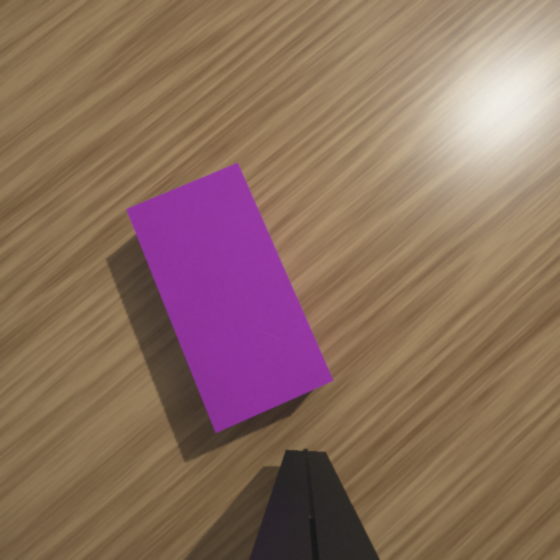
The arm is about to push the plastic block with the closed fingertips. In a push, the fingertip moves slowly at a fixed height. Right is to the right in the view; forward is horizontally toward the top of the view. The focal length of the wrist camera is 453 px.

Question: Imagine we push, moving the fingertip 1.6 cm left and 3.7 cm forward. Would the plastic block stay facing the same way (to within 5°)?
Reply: Yes

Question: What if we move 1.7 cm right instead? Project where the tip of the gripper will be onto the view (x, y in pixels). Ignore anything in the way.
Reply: (351, 469)

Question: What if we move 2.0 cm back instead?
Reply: (304, 528)
